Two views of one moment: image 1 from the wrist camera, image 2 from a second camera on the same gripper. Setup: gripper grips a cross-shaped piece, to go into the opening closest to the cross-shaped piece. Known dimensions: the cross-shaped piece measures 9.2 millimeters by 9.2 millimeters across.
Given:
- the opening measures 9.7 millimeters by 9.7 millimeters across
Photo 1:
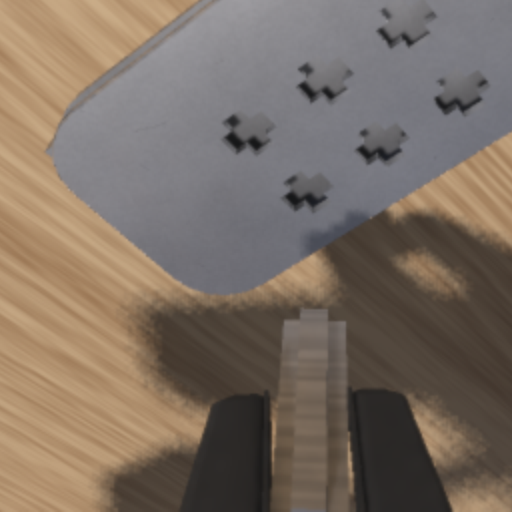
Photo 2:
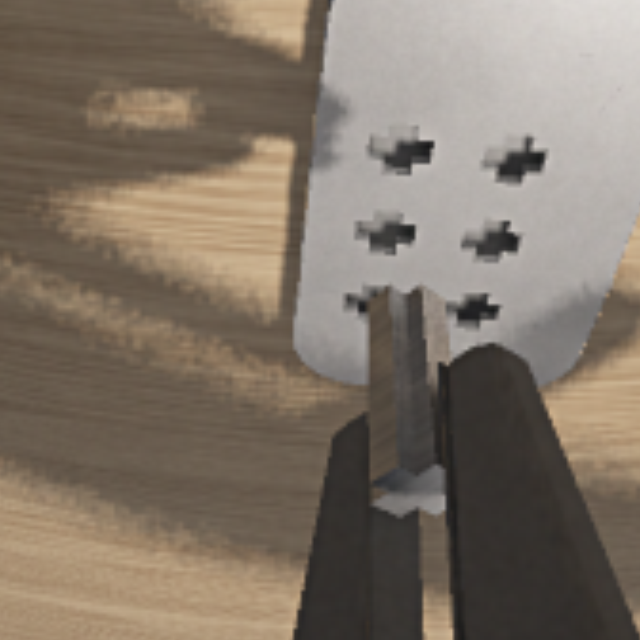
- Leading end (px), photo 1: (315, 330)
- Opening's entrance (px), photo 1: (307, 192)
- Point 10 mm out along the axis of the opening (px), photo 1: (309, 228)
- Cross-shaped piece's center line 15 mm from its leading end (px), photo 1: (312, 427)
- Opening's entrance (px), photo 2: (400, 149)
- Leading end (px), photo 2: (406, 311)
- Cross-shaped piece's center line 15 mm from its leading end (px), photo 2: (411, 402)
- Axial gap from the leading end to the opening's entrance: 32 mm
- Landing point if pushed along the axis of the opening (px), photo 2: (401, 150)
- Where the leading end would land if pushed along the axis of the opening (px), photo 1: (306, 191)

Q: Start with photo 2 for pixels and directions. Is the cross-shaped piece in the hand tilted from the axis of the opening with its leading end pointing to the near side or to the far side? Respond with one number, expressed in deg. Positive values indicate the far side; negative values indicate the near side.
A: +5

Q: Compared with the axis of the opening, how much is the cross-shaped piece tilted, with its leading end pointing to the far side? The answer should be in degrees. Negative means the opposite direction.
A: +5

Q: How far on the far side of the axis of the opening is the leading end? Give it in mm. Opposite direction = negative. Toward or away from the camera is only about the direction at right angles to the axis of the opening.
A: 0

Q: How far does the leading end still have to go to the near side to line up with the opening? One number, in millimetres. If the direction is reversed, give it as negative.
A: 0
